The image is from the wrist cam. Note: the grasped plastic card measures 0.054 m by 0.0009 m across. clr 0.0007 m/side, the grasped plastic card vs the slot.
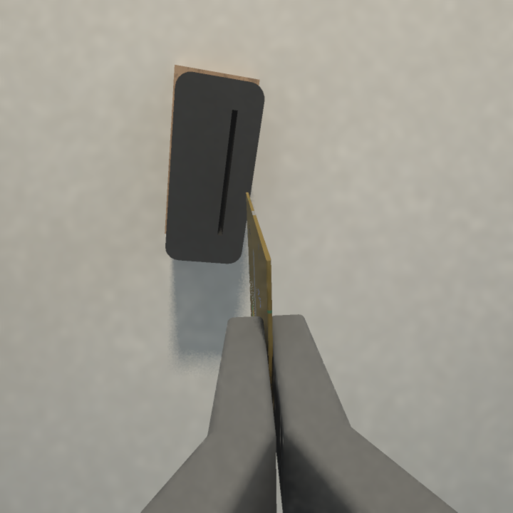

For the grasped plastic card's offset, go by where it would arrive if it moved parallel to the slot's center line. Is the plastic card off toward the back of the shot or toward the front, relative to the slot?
Toward the back
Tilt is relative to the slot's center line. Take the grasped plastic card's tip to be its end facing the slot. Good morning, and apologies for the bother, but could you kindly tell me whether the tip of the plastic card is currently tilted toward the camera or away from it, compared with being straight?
Away
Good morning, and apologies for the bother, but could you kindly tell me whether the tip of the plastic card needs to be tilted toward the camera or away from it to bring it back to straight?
Toward
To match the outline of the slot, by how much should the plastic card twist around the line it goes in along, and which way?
Clockwise, 10°.
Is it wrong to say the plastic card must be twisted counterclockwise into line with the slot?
Yes
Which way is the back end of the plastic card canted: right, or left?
It's canted left.
